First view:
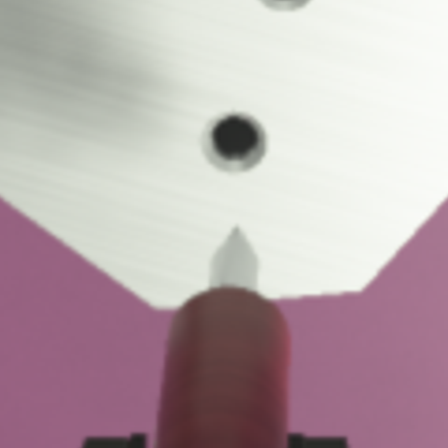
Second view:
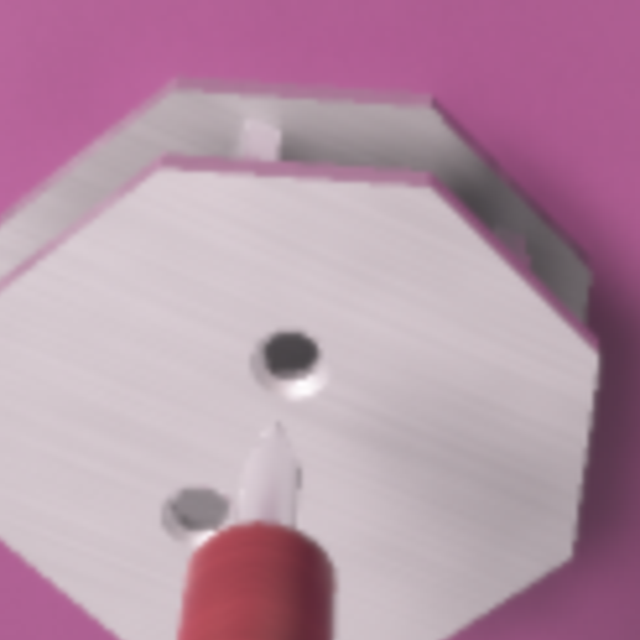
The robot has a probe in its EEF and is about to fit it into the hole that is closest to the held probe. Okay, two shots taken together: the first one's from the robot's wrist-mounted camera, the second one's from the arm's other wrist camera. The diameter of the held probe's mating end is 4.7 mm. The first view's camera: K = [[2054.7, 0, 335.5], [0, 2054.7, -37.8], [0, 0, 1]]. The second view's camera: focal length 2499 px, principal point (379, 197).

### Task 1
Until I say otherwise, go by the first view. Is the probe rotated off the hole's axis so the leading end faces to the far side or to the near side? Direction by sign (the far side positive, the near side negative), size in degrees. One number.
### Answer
-3
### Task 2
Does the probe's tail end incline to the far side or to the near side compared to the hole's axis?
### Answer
far side
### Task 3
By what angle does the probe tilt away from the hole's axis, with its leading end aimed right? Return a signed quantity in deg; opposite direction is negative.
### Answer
-1
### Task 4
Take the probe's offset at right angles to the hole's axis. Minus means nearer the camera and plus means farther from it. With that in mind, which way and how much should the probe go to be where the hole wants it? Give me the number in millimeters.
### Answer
-4 mm
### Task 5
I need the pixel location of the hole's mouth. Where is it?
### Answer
(233, 142)
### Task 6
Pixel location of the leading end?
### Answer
(237, 229)
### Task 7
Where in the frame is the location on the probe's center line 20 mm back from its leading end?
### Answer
(229, 333)
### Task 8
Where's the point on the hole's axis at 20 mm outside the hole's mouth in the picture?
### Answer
(224, 222)
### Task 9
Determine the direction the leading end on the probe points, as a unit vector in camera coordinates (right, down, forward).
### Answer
[-0.01, -0.36, 0.93]
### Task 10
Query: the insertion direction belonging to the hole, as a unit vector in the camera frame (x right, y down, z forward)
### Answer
[0.00, -0.31, 0.95]
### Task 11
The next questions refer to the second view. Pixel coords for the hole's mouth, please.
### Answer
(290, 363)
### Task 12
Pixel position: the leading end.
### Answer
(277, 424)
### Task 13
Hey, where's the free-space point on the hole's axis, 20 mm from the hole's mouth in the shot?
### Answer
(278, 507)
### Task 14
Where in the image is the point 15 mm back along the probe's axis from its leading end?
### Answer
(266, 533)
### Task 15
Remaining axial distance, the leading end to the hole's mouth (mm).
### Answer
14 mm
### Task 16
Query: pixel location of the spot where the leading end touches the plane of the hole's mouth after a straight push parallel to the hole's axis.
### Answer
(285, 328)
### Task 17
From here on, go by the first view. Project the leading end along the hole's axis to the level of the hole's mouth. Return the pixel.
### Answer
(243, 173)
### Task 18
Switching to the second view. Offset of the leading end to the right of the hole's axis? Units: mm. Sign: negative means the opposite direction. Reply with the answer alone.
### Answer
-1
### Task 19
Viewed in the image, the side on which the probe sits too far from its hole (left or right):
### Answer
Left
